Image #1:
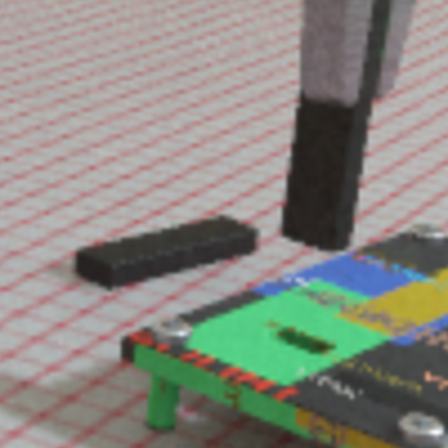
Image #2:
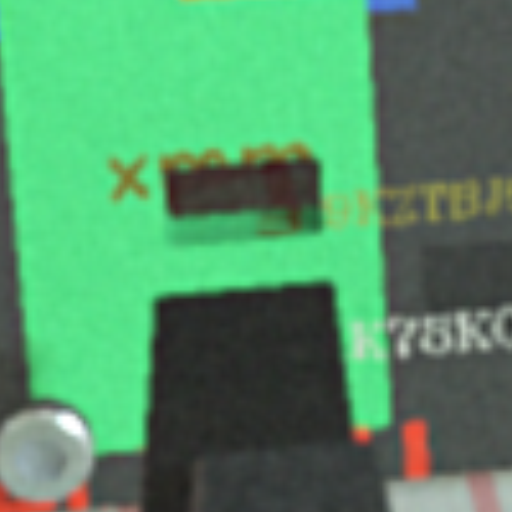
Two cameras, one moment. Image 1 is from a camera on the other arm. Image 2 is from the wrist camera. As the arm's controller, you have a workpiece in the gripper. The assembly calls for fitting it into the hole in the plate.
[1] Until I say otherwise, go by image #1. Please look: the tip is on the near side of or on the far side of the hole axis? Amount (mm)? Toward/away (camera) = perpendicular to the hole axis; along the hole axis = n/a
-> 0 mm
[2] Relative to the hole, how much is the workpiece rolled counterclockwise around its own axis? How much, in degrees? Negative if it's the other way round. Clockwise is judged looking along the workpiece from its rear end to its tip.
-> 0.0
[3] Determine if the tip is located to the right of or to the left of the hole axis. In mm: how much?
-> 0 mm
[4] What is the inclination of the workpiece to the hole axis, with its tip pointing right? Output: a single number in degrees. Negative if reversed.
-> -0.4
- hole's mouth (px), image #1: (300, 341)
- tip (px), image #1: (314, 243)
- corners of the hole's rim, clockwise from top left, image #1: (263, 335), (283, 326), (337, 347), (318, 355)
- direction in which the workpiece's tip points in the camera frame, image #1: [-0.12, 0.91, 0.39]
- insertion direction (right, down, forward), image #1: [-0.11, 0.91, 0.40]
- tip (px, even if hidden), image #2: (246, 326)
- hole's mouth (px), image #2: (242, 202)
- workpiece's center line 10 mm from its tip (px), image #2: (250, 417)
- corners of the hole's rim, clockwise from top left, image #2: (157, 168), (321, 154), (326, 235), (164, 249)
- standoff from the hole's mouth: 17 mm
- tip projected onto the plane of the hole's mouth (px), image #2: (243, 202)
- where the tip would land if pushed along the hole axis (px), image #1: (300, 341)
